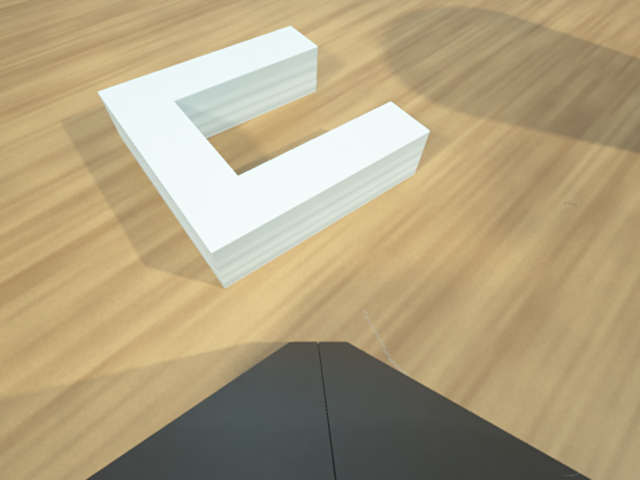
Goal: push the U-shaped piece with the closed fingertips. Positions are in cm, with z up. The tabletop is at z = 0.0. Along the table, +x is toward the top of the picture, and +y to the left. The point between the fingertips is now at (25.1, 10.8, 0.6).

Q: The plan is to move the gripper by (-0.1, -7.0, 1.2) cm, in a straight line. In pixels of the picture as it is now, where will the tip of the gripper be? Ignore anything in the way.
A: (623, 347)

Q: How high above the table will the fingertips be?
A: 1.7 cm

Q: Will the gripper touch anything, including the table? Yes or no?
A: No

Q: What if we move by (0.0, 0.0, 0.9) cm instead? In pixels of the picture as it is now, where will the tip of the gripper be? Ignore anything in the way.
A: (318, 346)

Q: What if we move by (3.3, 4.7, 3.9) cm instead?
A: (99, 139)

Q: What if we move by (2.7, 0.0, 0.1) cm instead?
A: (318, 261)

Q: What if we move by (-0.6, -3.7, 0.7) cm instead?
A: (478, 372)
